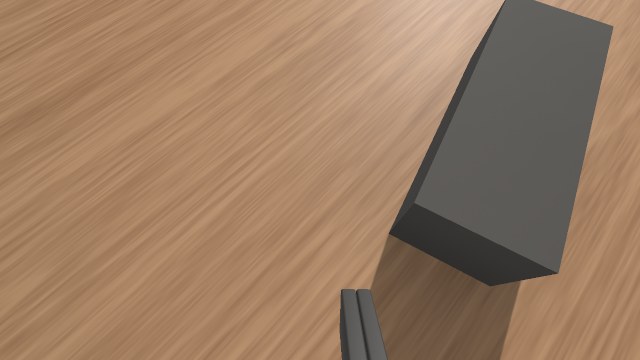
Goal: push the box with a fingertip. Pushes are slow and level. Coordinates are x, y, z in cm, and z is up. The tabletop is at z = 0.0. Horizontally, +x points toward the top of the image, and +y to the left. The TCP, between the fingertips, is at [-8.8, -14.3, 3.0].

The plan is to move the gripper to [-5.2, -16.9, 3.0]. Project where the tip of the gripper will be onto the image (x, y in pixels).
[429, 187]

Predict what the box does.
It slides along with almost no turn.

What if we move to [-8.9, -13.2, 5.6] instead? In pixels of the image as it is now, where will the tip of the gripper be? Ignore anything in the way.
[313, 309]

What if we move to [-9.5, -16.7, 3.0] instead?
[445, 337]

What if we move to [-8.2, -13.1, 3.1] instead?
[309, 286]
